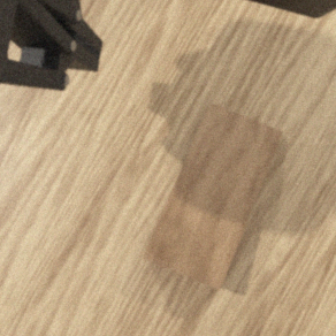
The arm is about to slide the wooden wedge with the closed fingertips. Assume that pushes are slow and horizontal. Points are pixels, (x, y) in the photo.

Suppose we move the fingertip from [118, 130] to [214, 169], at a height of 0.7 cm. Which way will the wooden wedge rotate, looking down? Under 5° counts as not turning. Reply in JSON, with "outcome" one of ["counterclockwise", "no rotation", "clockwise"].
{"outcome": "clockwise"}
